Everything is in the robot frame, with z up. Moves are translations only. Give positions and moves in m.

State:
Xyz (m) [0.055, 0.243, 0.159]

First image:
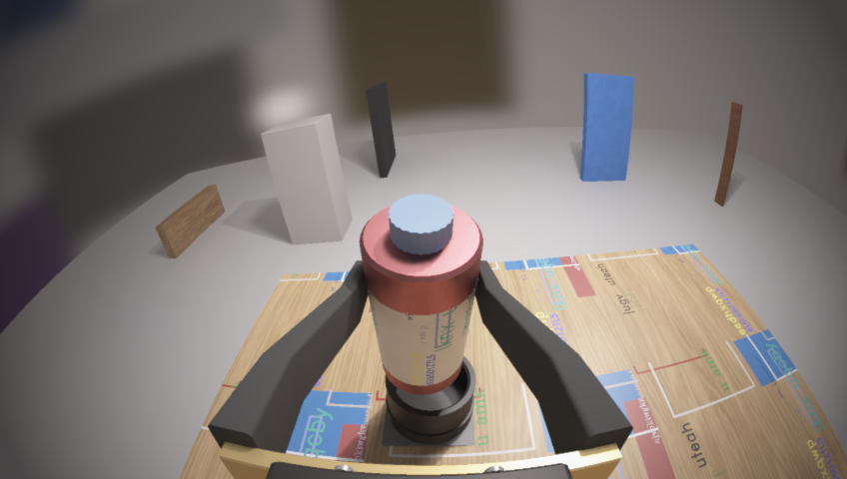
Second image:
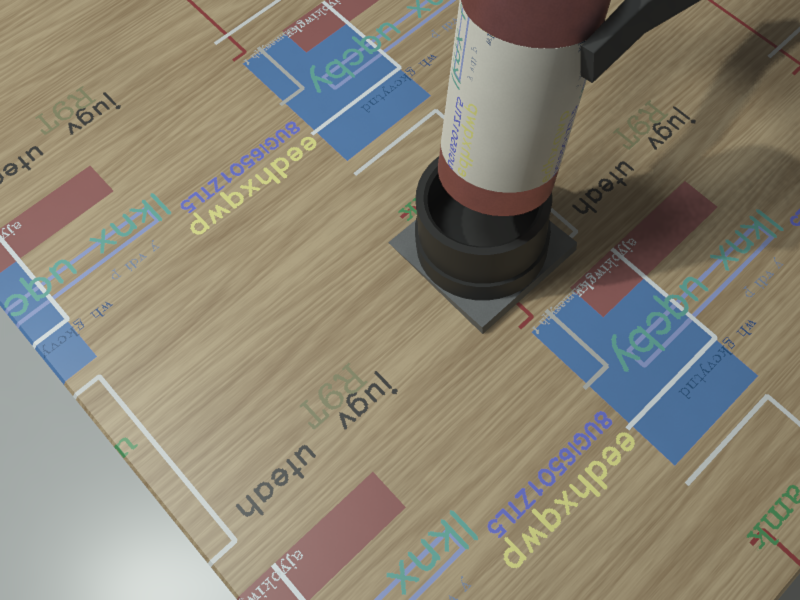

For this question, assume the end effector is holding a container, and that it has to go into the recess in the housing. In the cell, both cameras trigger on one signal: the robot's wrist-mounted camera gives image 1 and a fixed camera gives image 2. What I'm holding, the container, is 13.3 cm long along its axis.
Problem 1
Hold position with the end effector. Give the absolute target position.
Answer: [0.055, 0.243, 0.159]
